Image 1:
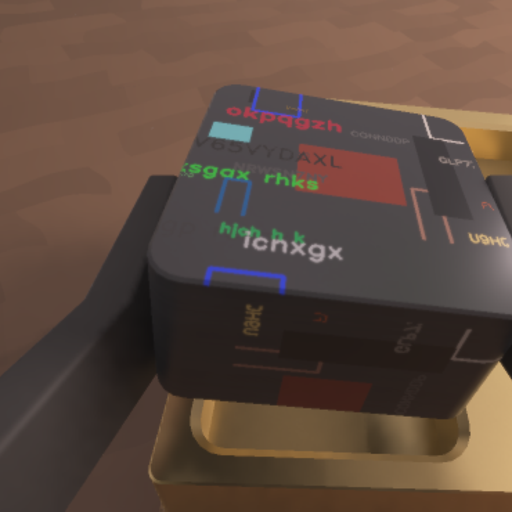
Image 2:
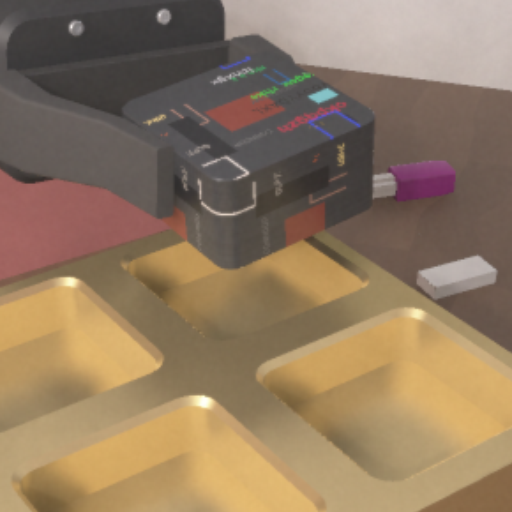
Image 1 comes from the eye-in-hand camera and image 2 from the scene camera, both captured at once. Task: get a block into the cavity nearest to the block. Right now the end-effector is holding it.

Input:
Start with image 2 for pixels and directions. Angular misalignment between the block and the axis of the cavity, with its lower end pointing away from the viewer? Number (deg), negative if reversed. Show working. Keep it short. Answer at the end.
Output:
Lower end at (251, 198)
30 mm back along its center line: (246, 111)
If it were straight, that would be at (250, 107)
The difference has a component of 3.7 px toward the viewer
At about 1.41 px/mm, that's 3.7 / 1.41 = 2.6 mm
Its tail end leans asin(2.6 / 30) = 5° that way, so its lower end points away from the viewer
Answer: 5
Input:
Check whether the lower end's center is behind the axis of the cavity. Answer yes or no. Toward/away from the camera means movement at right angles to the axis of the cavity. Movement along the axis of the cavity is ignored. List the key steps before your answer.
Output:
Image 2: lower end at (251, 198), cavity at (243, 269)
Image 1: lower end at (319, 281), cavity at (332, 326)
Let g be the gap along the axis, d the offset away from image 2's camera, and s the offset to the right in image 2
s ≈ 2.6 mm
In image 2 it looks 21.9 mm out along the axis: 0.86 g + 0.52 d = 21.9
In image 1 it looks 8.8 mm out along the axis: 0.54 g - 0.76 d + 0.36 s = 8.8
Solving: g = 22.2 mm, d = 5.4 mm
Answer: Yes
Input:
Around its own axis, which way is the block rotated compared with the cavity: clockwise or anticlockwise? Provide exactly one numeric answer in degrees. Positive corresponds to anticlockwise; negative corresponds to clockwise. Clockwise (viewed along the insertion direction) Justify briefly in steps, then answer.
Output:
Across its lower end, its midline runs from (174, 232) to (323, 167)
Matched to the cavity, that would run from (174, 232) to (323, 167)
So it's rolled about 0°
Answer: 0
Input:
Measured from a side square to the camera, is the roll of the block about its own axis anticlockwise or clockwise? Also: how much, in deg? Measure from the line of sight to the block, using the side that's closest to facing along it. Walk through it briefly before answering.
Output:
Across its lower end, its midline runs from (174, 232) to (323, 167)
Square to the camera, that would run from (160, 204) to (342, 193)
So it's rolled about 33° anticlockwise
Answer: 33° anticlockwise
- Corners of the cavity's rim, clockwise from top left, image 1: (237, 236), (424, 249), (467, 453), (193, 443)
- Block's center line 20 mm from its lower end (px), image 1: (336, 215)
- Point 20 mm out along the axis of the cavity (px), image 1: (341, 278)
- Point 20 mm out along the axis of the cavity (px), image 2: (242, 213)
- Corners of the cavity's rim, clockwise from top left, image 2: (119, 259), (264, 208), (371, 280), (218, 341)
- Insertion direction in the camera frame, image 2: [0.02, 0.78, 0.62]
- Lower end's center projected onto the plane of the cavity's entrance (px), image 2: (251, 260)
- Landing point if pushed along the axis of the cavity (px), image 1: (312, 336)
